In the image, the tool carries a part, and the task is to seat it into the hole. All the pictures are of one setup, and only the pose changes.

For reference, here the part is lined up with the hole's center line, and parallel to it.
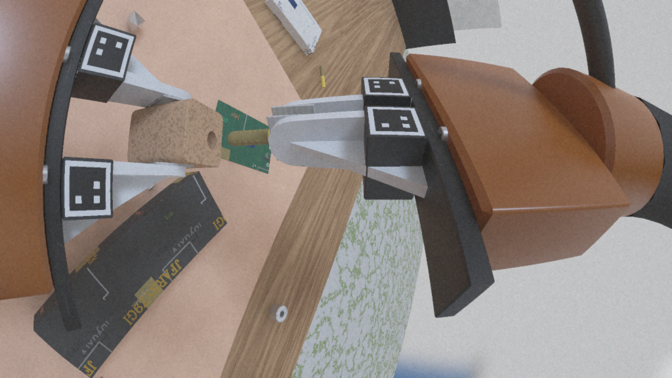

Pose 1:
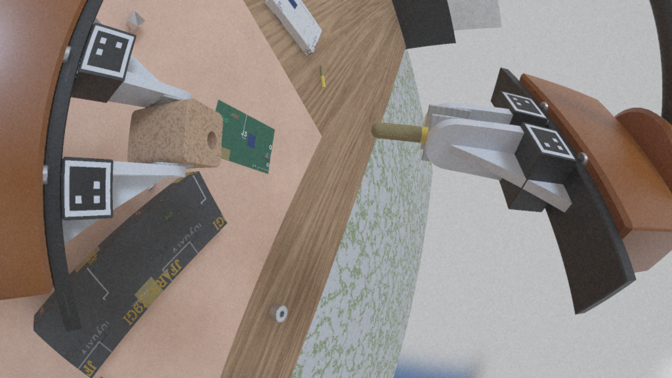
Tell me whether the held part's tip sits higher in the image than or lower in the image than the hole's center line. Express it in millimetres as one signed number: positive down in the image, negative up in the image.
-1.8

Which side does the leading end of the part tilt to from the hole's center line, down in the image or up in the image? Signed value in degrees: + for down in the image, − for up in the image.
-4

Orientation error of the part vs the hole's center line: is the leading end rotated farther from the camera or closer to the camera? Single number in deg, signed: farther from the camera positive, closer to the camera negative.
6
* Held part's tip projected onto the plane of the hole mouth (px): (210, 136)

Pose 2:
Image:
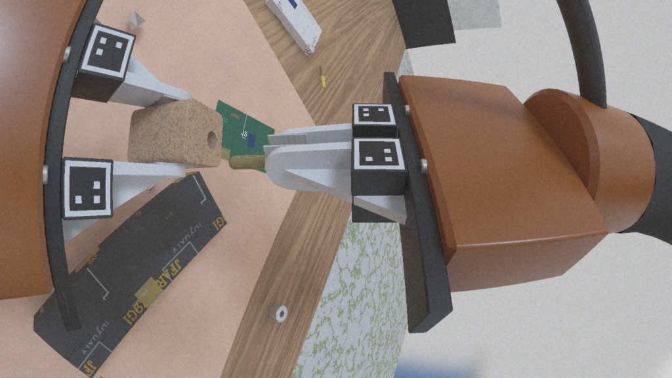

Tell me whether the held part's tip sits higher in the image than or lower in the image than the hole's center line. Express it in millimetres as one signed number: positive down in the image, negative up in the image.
9.7

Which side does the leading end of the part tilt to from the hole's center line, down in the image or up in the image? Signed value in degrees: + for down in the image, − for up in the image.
0

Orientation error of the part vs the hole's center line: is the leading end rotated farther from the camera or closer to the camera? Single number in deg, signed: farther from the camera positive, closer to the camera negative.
2
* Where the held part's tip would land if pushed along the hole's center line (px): (221, 163)

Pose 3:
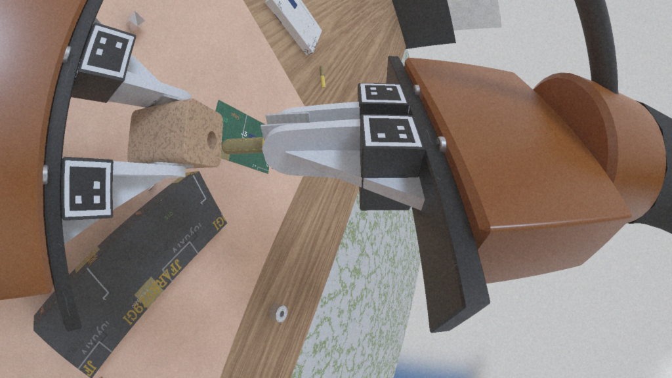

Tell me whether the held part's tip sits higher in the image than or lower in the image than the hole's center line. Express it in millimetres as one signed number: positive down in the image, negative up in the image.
3.0

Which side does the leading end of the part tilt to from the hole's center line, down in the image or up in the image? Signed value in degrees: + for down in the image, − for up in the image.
0

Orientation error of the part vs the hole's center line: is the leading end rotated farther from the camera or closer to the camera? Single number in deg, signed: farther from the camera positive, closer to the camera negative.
0
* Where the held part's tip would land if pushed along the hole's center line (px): (209, 148)

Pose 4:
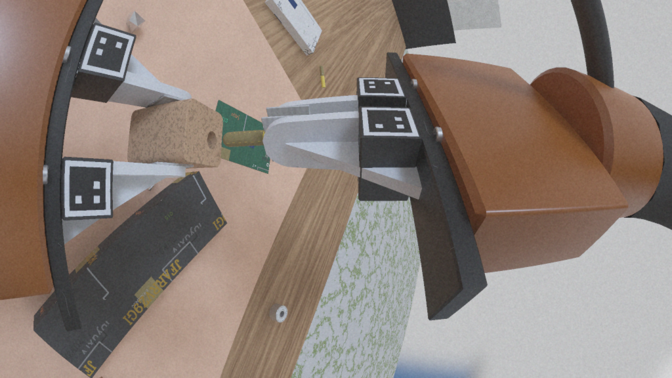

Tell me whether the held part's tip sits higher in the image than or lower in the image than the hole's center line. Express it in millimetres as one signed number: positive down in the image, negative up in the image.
0.2

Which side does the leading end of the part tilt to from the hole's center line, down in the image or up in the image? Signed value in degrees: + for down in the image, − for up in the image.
0

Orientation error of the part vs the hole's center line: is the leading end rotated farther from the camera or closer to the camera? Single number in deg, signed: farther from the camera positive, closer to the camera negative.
0
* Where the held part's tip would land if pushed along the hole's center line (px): (211, 140)

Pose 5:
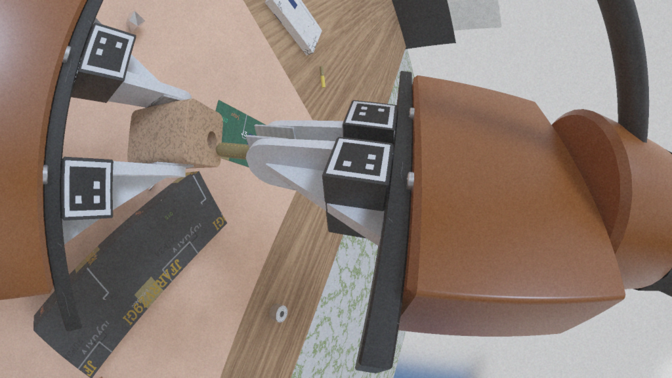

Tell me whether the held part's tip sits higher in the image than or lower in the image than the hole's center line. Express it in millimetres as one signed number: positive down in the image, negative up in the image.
3.8

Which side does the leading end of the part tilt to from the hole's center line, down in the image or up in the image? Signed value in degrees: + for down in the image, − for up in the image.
-7

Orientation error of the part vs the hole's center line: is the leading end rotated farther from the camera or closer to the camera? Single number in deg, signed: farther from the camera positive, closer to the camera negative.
9
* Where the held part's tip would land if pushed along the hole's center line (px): (216, 149)

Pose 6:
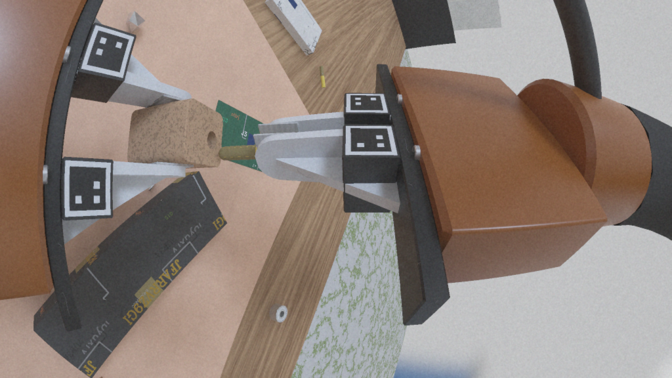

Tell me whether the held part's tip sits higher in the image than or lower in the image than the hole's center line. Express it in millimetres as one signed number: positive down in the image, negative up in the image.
5.7

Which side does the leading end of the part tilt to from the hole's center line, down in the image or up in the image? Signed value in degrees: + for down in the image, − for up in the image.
0

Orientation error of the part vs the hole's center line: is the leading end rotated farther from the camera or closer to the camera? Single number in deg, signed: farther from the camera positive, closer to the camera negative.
0
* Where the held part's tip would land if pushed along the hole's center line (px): (218, 153)

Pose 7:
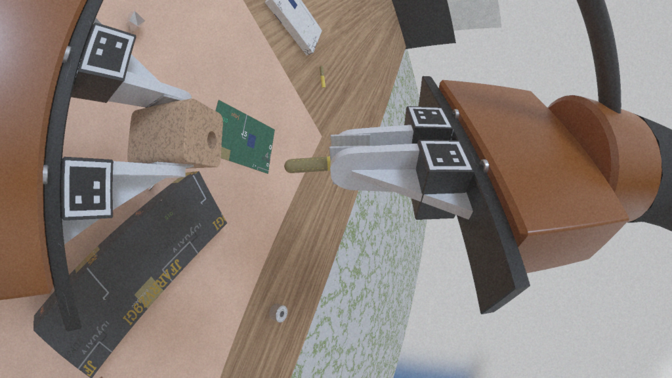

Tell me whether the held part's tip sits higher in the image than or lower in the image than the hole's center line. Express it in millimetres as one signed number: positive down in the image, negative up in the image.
11.9

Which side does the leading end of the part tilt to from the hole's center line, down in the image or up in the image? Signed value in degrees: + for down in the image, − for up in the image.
3

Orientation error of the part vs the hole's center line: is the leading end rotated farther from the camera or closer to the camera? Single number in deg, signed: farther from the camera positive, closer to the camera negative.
-5
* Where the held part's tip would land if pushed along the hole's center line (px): (223, 168)
